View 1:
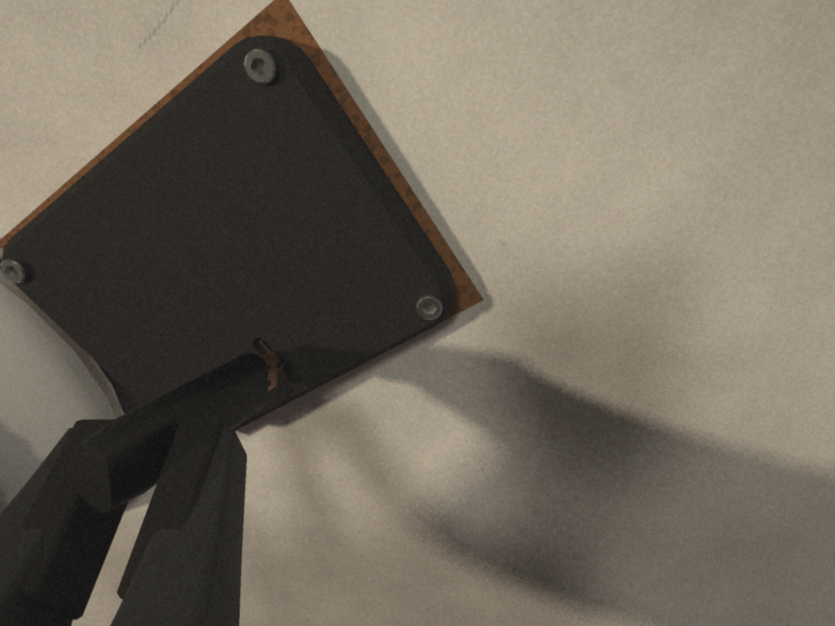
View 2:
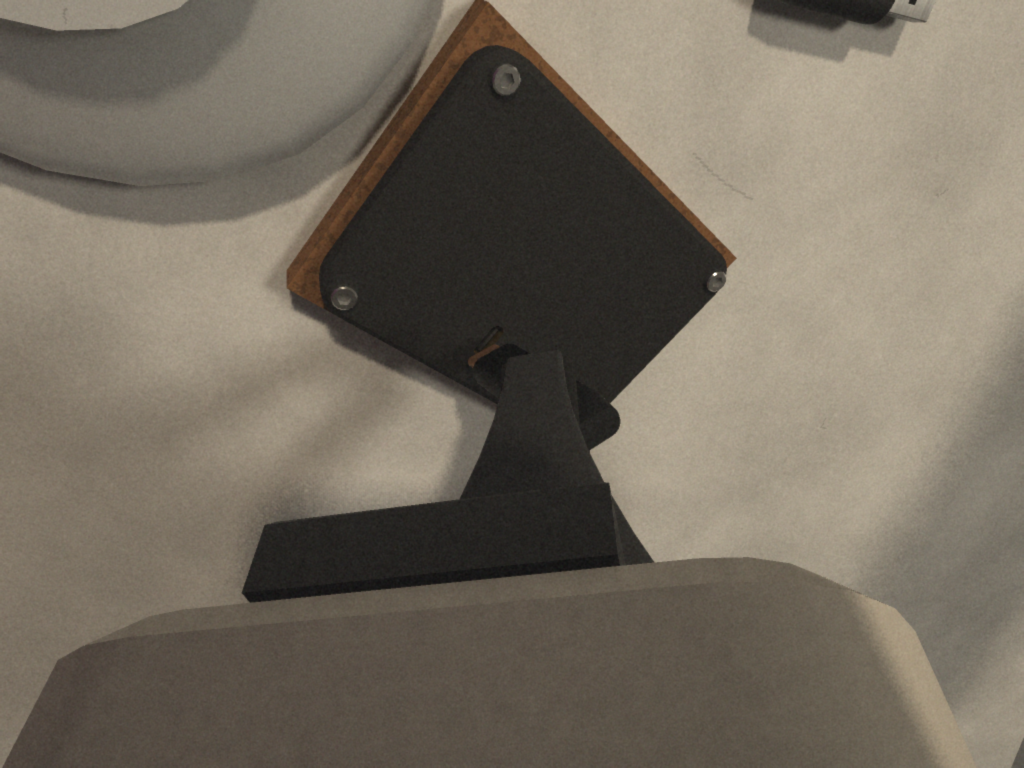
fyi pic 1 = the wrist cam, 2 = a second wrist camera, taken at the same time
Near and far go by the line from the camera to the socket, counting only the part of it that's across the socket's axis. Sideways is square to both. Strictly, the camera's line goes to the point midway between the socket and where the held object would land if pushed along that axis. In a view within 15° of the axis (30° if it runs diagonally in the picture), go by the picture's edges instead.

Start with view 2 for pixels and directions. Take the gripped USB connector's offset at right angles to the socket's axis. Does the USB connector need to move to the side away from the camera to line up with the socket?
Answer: No
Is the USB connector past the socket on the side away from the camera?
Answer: Yes
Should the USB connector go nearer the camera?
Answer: Yes
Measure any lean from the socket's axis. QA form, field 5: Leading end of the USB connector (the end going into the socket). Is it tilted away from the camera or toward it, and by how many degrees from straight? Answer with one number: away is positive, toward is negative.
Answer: 9°
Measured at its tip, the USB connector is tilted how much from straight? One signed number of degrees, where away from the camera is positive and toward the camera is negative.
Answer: +9°
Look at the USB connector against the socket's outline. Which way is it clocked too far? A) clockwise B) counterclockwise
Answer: A
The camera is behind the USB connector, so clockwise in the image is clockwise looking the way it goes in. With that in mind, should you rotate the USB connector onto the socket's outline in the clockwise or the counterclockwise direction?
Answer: Rotate it in the counterclockwise direction.
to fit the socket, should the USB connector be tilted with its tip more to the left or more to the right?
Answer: right
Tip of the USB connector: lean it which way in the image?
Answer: Right
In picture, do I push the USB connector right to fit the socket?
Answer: Yes
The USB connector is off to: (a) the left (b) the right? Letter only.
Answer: a
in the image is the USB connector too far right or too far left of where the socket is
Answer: too far left
